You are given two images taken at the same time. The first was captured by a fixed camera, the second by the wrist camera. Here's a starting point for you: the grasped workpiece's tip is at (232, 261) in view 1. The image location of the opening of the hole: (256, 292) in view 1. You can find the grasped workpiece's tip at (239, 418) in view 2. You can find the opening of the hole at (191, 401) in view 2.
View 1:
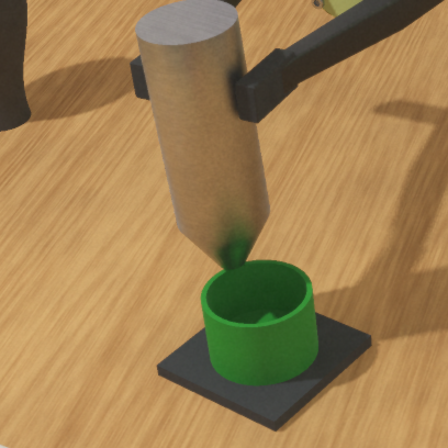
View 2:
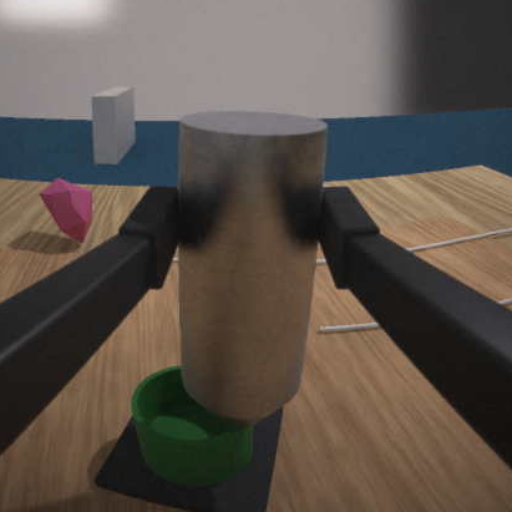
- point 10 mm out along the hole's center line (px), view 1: (253, 267)
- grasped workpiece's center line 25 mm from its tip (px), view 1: (220, 197)
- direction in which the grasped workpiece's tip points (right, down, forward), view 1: [0.11, 0.80, 0.59]
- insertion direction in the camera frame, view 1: [0.07, 0.79, 0.60]
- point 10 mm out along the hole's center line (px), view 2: (189, 379)
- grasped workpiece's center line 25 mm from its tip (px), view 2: (242, 356)
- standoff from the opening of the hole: 2.4 mm
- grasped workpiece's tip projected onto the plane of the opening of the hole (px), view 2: (239, 423)
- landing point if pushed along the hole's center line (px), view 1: (233, 267)

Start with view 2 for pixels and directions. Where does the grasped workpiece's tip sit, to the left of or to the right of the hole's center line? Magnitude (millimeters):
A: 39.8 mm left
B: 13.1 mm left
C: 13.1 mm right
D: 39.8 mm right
C

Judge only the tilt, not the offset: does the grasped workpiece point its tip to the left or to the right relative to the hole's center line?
left

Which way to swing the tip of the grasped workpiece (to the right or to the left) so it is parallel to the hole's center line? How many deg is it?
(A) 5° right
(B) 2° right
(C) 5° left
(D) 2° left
B

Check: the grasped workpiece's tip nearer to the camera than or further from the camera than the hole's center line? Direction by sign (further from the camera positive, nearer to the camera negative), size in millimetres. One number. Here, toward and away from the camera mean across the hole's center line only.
-10.1

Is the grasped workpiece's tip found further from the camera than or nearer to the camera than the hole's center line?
nearer

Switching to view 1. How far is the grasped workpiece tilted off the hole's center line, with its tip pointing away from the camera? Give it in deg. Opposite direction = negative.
-1

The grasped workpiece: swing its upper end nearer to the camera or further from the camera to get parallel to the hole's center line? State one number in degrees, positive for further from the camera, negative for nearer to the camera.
-1

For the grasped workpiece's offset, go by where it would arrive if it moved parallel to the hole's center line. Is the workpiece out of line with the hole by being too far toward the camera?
No

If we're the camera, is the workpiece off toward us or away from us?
away from us
